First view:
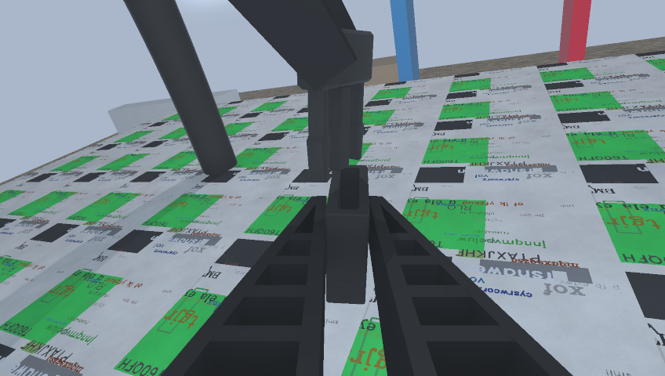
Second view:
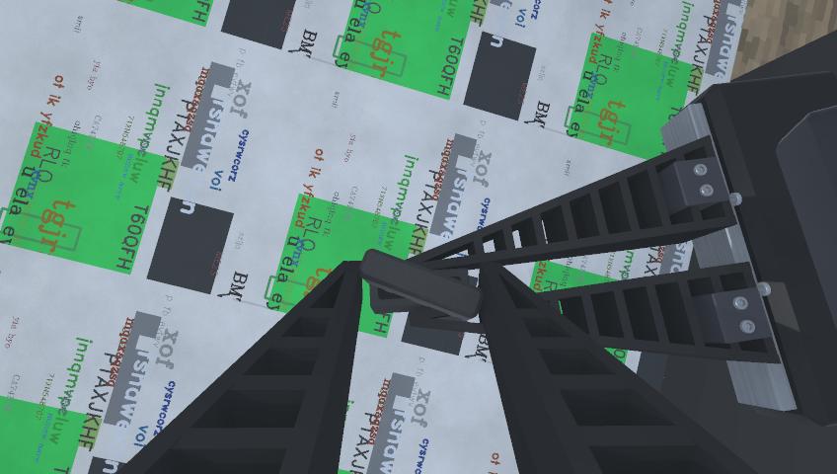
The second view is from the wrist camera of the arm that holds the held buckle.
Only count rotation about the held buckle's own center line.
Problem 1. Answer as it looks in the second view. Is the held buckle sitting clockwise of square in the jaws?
yes
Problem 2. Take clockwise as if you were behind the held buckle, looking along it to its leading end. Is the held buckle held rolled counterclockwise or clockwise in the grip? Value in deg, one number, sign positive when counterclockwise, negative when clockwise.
-21
